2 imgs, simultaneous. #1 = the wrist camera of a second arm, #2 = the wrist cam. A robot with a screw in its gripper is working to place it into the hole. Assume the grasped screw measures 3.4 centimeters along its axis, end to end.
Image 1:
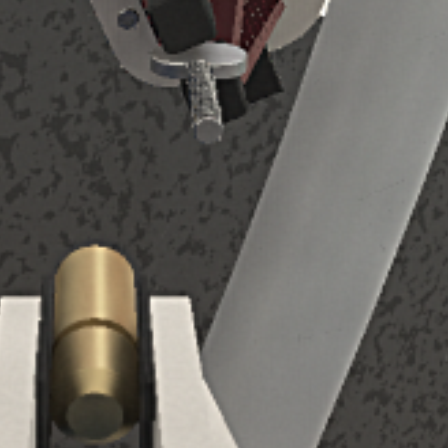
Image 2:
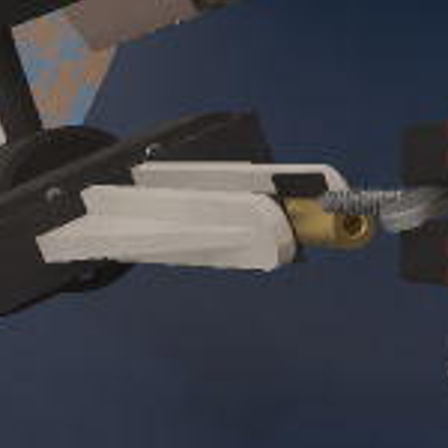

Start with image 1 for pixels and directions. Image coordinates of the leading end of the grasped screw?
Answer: (208, 131)
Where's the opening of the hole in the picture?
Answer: (95, 280)
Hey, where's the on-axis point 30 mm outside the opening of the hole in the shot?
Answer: (94, 183)
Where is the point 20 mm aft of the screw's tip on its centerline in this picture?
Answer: (201, 80)
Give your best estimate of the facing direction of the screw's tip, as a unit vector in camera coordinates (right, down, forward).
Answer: [-0.02, 0.46, -0.89]
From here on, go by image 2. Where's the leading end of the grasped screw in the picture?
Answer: (329, 201)
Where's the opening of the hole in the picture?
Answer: (354, 223)
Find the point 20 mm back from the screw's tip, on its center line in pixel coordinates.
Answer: (394, 202)
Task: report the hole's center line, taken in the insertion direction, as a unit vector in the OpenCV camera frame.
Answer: [-0.30, -0.03, 0.95]
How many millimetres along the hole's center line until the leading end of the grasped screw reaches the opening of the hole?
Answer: 22 mm
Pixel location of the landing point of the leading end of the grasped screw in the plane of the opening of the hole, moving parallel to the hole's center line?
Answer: (269, 201)
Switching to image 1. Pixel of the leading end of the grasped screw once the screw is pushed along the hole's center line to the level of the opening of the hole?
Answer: (222, 198)
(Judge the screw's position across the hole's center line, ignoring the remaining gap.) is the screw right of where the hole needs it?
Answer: yes
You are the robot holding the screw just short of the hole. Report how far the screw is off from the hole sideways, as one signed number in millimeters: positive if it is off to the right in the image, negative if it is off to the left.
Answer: +16 mm
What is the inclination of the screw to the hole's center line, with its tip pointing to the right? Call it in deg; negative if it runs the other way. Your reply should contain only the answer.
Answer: -1
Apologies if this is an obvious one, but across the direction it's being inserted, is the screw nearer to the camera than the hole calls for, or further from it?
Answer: nearer
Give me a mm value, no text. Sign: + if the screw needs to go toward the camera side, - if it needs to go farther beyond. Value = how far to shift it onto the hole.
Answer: -9
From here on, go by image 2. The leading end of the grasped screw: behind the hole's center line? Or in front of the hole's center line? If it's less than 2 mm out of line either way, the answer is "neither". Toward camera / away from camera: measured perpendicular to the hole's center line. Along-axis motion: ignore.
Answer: in front
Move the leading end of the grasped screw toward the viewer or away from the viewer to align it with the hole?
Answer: away
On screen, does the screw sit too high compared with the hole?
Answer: Yes
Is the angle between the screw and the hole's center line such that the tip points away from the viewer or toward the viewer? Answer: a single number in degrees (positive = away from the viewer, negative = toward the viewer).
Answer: 1
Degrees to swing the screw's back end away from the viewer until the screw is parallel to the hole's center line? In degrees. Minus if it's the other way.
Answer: 1
